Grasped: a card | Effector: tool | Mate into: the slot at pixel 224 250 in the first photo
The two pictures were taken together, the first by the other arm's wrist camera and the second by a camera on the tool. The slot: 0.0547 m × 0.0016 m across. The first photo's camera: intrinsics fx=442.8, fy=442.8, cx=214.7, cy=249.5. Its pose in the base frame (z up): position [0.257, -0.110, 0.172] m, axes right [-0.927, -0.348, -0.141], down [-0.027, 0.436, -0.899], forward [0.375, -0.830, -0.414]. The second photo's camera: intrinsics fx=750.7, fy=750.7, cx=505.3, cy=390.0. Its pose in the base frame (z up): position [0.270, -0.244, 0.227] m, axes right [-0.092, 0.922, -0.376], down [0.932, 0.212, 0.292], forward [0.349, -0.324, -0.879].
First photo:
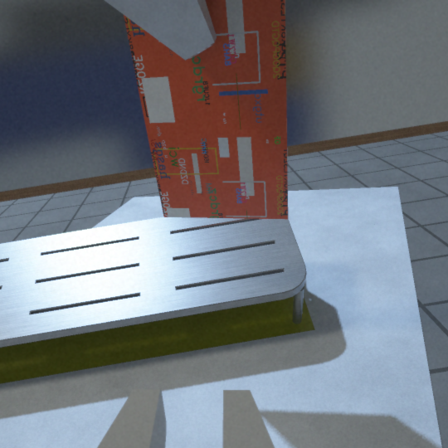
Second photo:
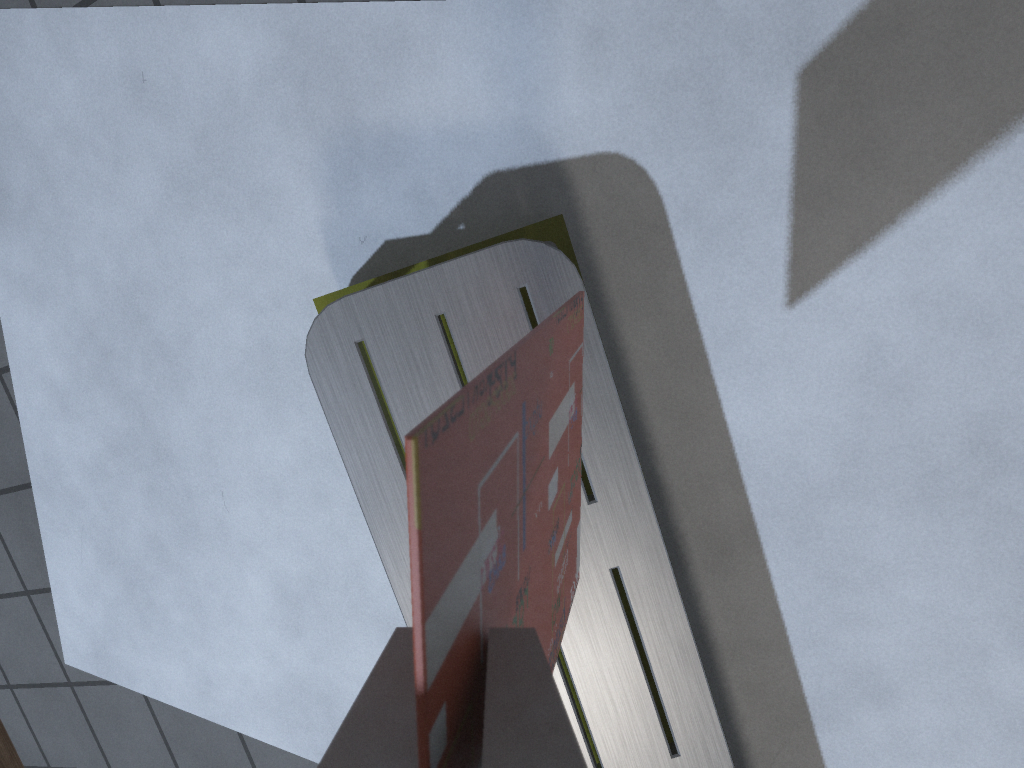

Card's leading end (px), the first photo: (224, 217)
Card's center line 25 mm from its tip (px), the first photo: (218, 163)
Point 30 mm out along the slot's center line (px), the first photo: (219, 208)
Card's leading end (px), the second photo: (579, 440)
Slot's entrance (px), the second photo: (478, 423)
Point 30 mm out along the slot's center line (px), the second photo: (470, 457)
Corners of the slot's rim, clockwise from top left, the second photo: (438, 319), (444, 316), (516, 522), (510, 524)
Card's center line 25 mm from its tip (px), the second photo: (557, 490)
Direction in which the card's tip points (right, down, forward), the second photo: [0.22, -0.23, 0.95]
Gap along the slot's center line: 43.5 mm
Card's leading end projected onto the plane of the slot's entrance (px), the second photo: (565, 394)
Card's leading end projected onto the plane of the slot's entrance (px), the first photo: (231, 281)
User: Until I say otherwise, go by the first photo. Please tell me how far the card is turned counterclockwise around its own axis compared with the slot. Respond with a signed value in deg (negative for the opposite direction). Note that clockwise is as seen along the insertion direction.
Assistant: -18
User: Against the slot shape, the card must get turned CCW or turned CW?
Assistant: CCW
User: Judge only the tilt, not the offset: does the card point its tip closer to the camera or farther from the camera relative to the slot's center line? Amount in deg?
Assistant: 12° closer
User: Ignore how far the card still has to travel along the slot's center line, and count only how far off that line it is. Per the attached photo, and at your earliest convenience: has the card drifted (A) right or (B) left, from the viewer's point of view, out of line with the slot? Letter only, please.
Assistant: A
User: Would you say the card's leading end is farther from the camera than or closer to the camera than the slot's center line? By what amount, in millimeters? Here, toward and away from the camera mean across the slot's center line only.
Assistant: 21.9 mm closer
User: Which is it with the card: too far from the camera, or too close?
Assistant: Too close to the camera, 21.9 mm.
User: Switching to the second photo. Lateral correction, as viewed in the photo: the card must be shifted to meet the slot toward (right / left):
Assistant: Left
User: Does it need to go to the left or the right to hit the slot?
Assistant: left
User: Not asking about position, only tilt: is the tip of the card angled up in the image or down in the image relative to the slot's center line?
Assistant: Up
